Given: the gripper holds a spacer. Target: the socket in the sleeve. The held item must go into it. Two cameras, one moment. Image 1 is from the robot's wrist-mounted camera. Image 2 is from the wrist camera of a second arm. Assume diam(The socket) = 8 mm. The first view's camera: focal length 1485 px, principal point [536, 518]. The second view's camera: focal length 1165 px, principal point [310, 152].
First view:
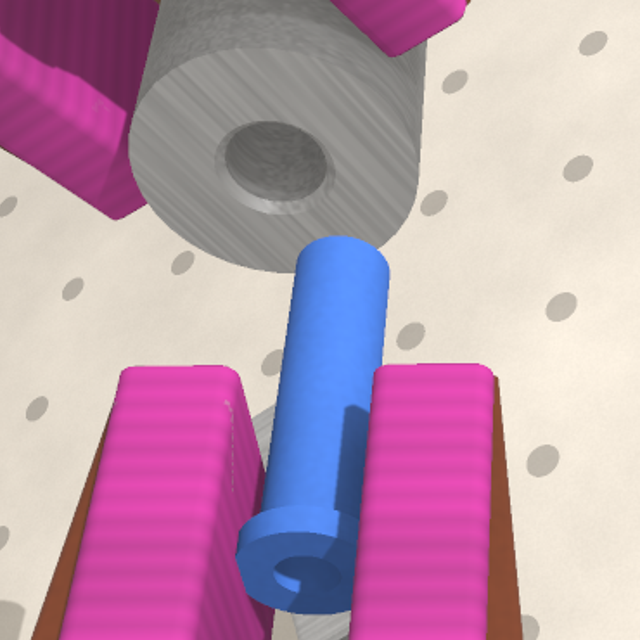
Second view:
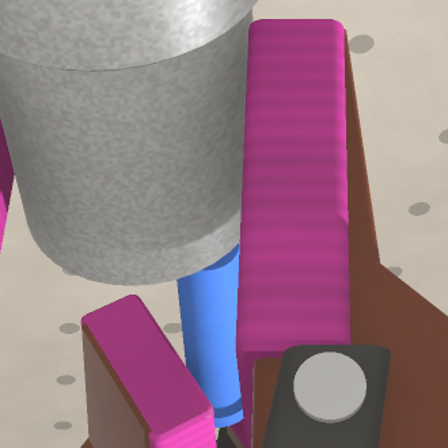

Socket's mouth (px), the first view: [275, 169]
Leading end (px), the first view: [343, 270]
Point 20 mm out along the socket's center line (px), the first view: [247, 357]
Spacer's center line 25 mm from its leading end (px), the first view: [310, 546]
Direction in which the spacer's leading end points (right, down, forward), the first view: [0.01, -0.80, 0.59]
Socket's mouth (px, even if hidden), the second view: [144, 194]
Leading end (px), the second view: [206, 245]
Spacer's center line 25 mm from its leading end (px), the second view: [217, 383]
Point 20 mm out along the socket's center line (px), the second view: [162, 322]
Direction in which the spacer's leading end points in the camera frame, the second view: [0.01, -0.72, -0.69]
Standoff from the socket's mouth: 11.3 mm
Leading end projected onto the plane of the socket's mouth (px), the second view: [199, 169]
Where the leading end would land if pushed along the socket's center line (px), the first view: [353, 169]
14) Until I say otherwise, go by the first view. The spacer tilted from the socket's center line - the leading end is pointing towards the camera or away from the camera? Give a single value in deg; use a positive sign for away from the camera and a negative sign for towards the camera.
0
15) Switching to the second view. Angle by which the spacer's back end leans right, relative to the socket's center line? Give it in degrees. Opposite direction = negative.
-1
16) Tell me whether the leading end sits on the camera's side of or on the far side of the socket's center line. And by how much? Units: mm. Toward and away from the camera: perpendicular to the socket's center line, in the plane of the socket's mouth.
Far side, 2.5 mm
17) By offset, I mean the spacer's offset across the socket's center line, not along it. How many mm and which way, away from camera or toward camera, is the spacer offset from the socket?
2.5 mm away from the camera.
